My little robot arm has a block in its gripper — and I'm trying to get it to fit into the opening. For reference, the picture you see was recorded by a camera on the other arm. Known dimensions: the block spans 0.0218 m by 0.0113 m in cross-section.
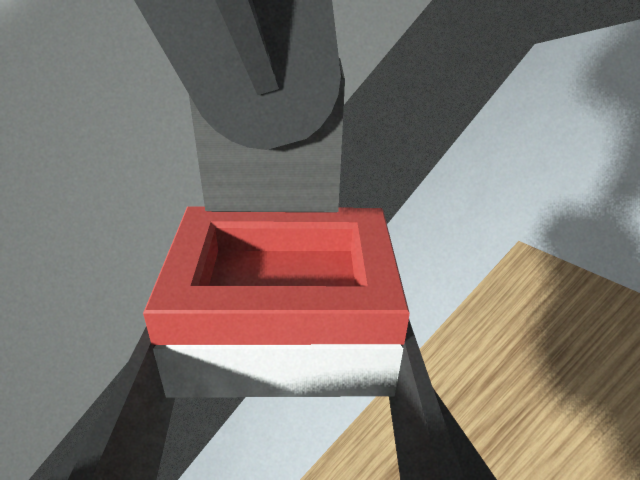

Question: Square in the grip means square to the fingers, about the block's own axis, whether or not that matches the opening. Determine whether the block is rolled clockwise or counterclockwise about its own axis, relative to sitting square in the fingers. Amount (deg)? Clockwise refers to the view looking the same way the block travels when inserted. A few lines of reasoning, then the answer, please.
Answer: Across its leading end, its midline runs from (211, 195) to (336, 196)
Square in the fingers, that would run from (211, 196) to (336, 195)
So it's rolled about 2° clockwise
=> 2 degrees clockwise
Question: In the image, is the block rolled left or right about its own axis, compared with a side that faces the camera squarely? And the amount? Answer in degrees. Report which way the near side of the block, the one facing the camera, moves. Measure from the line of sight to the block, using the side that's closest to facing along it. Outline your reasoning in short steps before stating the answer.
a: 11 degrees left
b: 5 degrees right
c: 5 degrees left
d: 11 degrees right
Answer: Across its leading end, its midline runs from (211, 195) to (336, 196)
Square to the camera, that would run from (210, 198) to (336, 194)
So it's rolled about 5° left
=> c
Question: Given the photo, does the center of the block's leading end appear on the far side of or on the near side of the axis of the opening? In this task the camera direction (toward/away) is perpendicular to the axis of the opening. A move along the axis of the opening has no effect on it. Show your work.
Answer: Leading end at (274, 196), opening at (282, 250)
Gap along the axis ≈ 14.1 mm
Pushed straight in, it lands at (276, 260)
Its miss has a component of 9.4 px to the near side
Scale that way ≈ 3.09 px/mm
Offset = 9.4 / 3.09 = 3.0 mm
=> near side
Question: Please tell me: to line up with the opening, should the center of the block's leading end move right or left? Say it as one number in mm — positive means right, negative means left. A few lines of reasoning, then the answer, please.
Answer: Leading end at (274, 196), opening at (282, 250)
Gap along the axis ≈ 14.1 mm
Pushed straight in, it lands at (276, 260)
Its miss has a component of 5.7 px left
Scale that way ≈ 5.15 px/mm
Offset = 5.7 / 5.15 = 1.1 mm
=> 1.1
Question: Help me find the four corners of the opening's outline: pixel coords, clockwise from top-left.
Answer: (214, 224), (352, 224), (361, 282), (197, 282)
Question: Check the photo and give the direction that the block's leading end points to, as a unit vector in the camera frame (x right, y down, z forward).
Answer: [-0.02, 0.82, 0.58]
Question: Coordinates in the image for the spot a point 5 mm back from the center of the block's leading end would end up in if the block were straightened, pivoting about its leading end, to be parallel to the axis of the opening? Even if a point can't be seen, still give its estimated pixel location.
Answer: (273, 170)
